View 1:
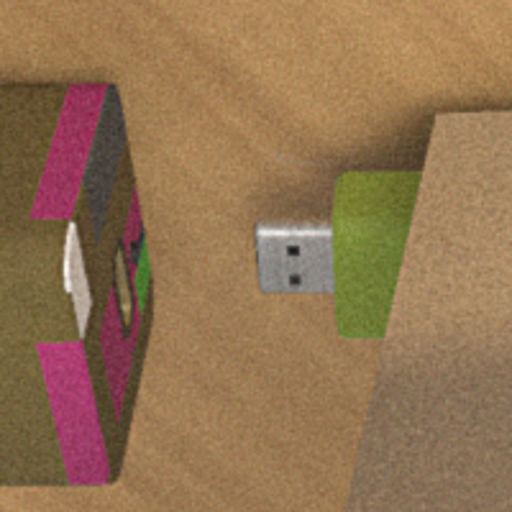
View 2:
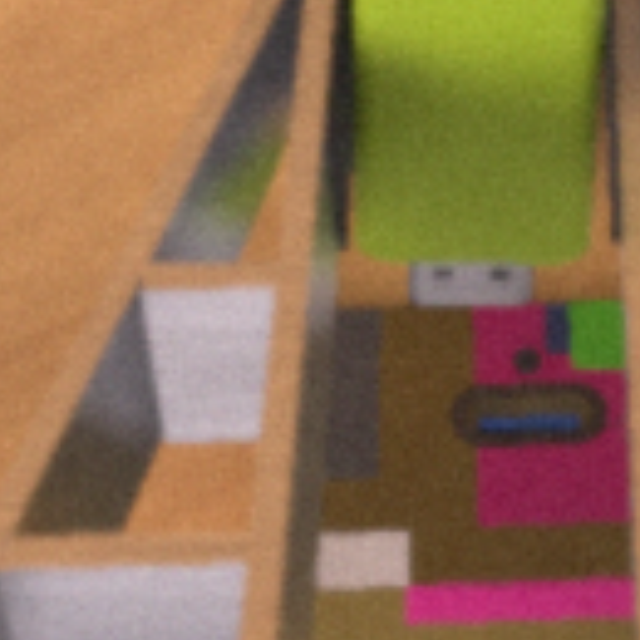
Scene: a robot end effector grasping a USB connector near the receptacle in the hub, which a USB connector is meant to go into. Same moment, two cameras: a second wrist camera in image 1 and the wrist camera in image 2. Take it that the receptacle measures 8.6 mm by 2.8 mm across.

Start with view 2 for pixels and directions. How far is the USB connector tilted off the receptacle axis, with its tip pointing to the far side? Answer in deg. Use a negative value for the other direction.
-0.4
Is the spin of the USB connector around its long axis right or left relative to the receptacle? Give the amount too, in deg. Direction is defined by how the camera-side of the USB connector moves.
2.1° left
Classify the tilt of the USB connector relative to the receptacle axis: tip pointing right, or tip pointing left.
Left
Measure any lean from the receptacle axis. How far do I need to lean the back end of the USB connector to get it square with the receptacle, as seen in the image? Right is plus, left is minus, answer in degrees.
-1.5°
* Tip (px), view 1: (257, 254)
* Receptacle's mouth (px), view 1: (123, 288)
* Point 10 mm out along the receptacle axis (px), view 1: (235, 287)
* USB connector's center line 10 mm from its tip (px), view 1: (371, 255)
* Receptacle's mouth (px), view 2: (529, 414)
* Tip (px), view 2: (470, 292)
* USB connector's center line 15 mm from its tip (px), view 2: (475, 132)
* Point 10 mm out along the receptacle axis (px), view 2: (530, 317)
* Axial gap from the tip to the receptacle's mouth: 12.4 mm
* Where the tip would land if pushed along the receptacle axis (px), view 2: (471, 413)
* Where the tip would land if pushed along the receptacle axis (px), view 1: (117, 255)
